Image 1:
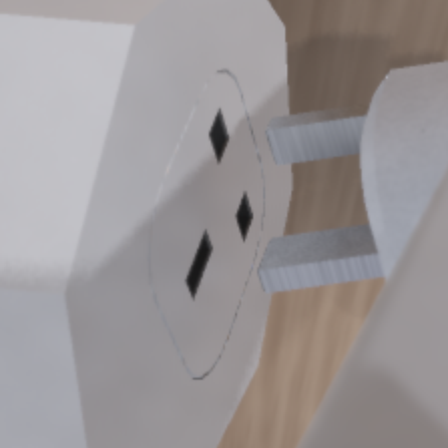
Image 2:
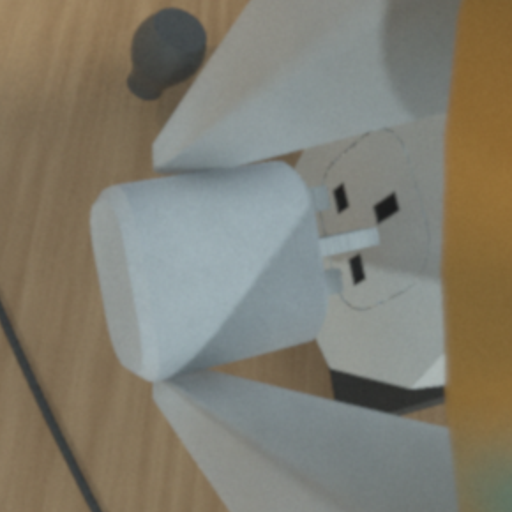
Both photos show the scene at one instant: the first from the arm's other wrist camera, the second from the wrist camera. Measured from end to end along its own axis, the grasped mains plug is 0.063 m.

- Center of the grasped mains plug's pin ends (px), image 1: (277, 235)
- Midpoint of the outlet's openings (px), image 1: (214, 224)
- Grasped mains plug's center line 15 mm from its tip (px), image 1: (374, 221)
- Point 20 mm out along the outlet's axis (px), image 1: (336, 236)
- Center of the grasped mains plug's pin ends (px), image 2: (352, 237)
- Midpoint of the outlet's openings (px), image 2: (369, 219)
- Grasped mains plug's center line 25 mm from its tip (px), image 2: (267, 255)
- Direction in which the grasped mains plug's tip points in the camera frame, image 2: [0.94, -0.18, 0.28]
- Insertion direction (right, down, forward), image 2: [0.93, 0.03, 0.37]
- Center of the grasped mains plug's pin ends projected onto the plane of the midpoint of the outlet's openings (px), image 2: (391, 239)
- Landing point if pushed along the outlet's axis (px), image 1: (188, 227)
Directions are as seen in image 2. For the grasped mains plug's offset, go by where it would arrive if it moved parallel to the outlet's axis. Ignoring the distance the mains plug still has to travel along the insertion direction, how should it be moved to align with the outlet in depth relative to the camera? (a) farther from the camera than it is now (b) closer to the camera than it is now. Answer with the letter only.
a
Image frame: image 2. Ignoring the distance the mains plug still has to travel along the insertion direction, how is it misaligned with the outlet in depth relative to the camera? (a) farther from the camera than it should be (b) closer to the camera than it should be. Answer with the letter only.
b
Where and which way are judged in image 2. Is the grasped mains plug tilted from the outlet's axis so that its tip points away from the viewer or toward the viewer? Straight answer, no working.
Toward
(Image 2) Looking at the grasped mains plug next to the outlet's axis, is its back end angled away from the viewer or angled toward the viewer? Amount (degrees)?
4° away
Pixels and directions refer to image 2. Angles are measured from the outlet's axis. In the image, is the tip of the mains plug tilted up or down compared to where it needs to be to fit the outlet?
up
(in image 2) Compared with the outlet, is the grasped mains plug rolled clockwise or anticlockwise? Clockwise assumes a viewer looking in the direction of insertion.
Clockwise
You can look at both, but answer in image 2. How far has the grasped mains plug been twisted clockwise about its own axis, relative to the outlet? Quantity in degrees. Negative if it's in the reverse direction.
20
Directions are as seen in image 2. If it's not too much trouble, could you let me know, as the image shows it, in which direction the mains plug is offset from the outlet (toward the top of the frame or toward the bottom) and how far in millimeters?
Toward the bottom of the frame, 4.9 mm
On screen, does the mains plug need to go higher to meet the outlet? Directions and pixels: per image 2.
Yes
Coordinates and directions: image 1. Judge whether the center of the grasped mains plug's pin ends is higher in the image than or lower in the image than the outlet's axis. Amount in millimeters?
0.8 mm lower
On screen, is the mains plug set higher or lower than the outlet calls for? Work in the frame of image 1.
lower
